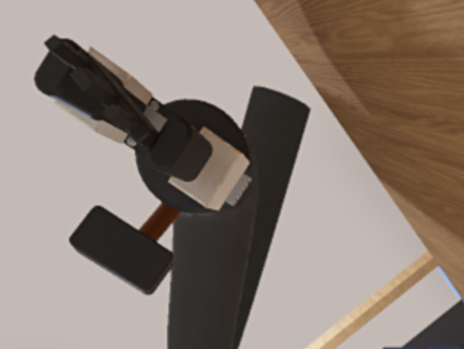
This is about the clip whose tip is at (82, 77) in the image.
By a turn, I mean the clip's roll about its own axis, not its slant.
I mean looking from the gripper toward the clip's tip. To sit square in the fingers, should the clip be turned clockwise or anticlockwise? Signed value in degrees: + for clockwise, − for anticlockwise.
16.9
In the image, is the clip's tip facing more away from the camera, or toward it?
toward
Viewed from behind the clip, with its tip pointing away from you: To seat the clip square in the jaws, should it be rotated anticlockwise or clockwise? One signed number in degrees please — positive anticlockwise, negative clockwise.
-16.9
